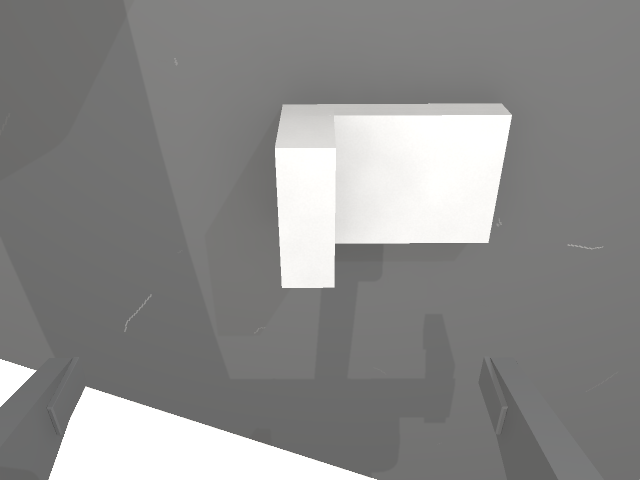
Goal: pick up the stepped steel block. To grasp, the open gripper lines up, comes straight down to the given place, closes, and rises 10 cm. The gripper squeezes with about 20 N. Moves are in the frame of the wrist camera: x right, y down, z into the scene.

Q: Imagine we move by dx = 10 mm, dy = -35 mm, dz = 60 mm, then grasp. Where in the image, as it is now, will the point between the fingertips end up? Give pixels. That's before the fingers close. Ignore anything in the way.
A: (320, 239)

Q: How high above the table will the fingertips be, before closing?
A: 27 mm

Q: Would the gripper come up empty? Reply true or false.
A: false
